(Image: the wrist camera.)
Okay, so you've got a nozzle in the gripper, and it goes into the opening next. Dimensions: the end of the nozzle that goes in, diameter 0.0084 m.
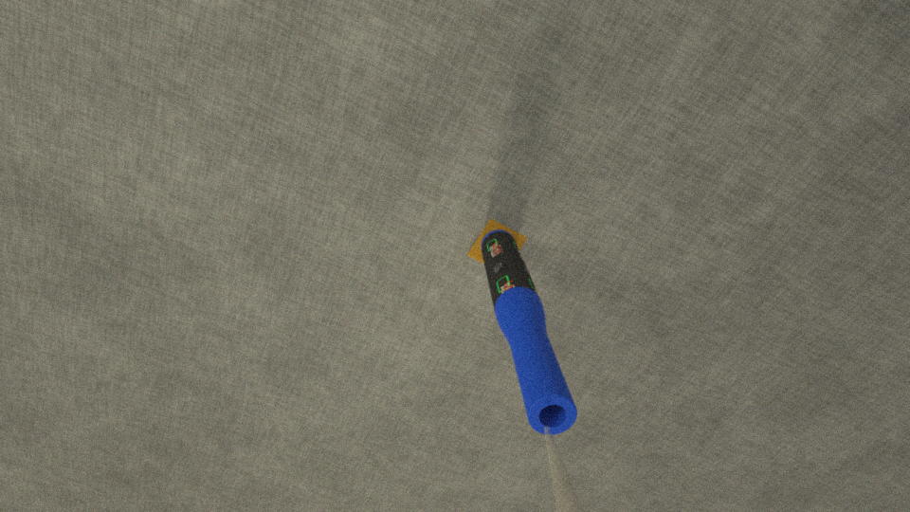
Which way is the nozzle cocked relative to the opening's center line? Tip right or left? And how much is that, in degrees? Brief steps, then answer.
Tip at x=546, y=428
20 mm back along its center line: x=561, y=477
If it were straight, that would be at x=562, y=480
The difference has a component of 0.1 px left
At about 3.75 px/mm, that's 0.1 / 3.75 = 0.0 mm
Its rear end leans asin(0.0 / 20) = 0° that way
=> 0 deg

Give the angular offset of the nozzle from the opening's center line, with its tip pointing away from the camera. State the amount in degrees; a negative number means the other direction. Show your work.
If it were straight, the nozzle would be seen about 43° from end-on
It's seen about 40° from end-on
Its rear end leans 43 - 40 = 3° toward the camera, so its tip points away from the camera
=> +3
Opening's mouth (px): x=552, y=416
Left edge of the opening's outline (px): x=539, y=419
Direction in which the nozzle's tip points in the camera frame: [0.00, -0.32, 0.95]
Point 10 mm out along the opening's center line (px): x=560, y=438
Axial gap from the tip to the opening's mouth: 5.1 mm
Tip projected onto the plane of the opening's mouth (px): x=543, y=417
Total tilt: 3 deg
